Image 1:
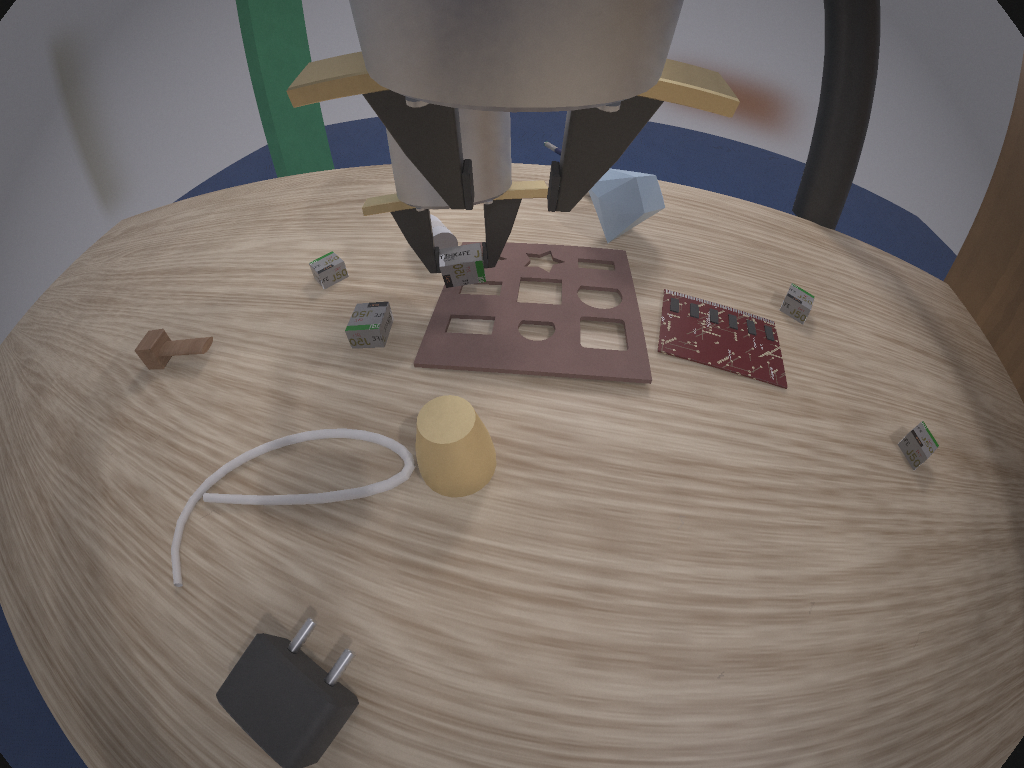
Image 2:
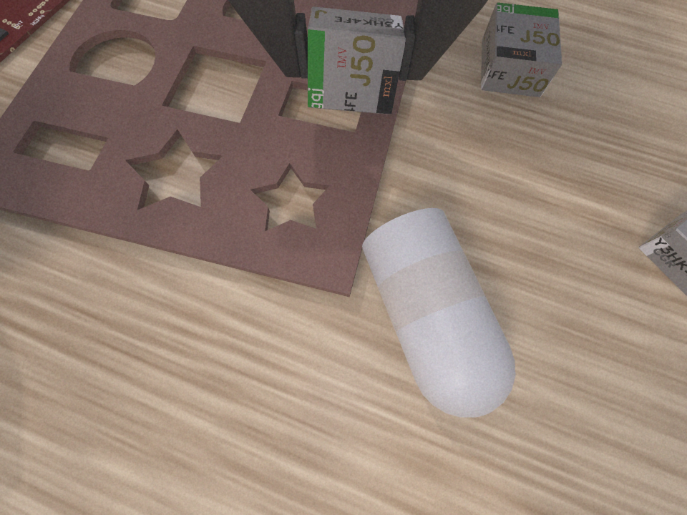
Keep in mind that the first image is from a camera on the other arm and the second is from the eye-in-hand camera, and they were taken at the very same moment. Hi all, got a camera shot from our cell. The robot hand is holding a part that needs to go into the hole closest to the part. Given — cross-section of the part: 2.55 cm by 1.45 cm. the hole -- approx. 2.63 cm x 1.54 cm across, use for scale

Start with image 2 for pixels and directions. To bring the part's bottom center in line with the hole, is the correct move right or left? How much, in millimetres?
left, 9.0 mm

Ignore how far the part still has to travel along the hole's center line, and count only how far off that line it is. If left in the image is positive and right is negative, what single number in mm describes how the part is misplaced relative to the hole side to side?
-9.0 mm

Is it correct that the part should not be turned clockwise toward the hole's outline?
No

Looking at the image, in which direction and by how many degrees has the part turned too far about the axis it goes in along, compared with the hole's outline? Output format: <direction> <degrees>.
counterclockwise 13

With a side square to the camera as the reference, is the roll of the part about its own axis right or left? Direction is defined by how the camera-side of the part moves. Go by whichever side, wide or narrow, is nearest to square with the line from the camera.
right

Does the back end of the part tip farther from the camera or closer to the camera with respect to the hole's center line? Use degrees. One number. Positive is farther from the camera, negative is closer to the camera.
18

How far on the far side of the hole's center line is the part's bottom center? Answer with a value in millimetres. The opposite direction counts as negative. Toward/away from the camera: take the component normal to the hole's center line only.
-4.2

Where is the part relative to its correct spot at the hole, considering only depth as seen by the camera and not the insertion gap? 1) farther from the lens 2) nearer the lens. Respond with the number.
2

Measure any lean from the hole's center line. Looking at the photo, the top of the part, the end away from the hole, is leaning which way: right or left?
right

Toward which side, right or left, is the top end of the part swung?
right
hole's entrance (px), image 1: [480, 287]
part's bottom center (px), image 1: [465, 276]
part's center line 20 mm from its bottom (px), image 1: [460, 256]
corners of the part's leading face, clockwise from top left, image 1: [445, 271], [484, 264], [486, 282], [446, 288]
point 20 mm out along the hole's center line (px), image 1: [478, 261]
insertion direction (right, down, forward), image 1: [0.03, 0.64, 0.77]
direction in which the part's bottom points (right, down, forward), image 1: [0.06, 0.37, 0.93]
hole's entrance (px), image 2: [322, 105]
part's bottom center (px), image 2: [349, 99]
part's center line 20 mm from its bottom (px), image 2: [356, 29]
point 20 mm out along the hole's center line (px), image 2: [318, 55]
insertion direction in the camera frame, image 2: [-0.01, 0.33, 0.94]
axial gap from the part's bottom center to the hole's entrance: 7.3 mm
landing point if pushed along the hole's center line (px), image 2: [349, 115]
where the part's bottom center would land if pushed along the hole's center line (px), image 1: [466, 285]
